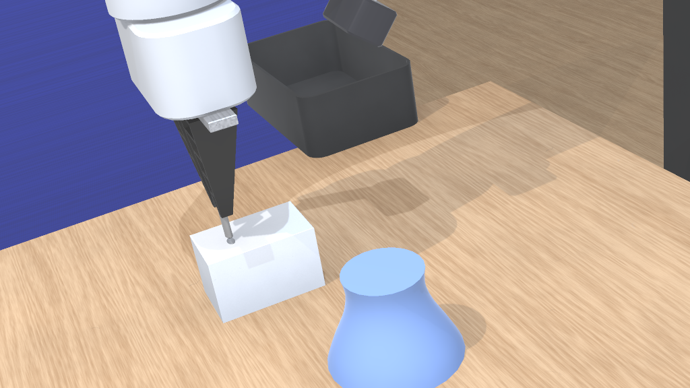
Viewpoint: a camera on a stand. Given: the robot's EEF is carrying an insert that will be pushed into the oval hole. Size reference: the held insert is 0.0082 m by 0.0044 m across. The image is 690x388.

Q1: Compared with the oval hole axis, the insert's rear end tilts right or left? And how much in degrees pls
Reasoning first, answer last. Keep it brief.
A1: Leading end at [229, 236]
10 mm back along its center line: [225, 222]
If it were straight, that would be at [225, 223]
The difference has a component of 0.5 px left
At about 1.62 px/mm, that's 0.5 / 1.62 = 0.3 mm
Its rear end leans asin(0.3 / 10) = 2° that way, so its leading end points right
Answer: Left, 2°
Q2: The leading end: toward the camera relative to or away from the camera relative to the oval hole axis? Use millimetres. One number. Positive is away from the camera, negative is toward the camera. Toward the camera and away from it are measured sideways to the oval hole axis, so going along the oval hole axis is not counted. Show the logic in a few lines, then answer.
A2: Leading end at [229, 236], oval hole at [231, 241]
Gap along the axis ≈ 2.3 mm
Pushed straight in, it lands at [230, 239]
Its miss has a component of 1.2 px away from the camera
Scale that way ≈ 0.78 px/mm
Offset = 1.2 / 0.78 = 1.5 mm
Answer: 1.5
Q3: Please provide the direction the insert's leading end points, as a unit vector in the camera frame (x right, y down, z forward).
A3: [0.22, 0.93, 0.30]
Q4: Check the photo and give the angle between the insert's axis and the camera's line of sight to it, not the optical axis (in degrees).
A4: 72°
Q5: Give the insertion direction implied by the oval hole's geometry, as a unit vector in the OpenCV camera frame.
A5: [0.16, 0.87, 0.47]
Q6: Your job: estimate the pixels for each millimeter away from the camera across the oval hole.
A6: 0.8
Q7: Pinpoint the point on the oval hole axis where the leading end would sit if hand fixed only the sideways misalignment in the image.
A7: [230, 237]
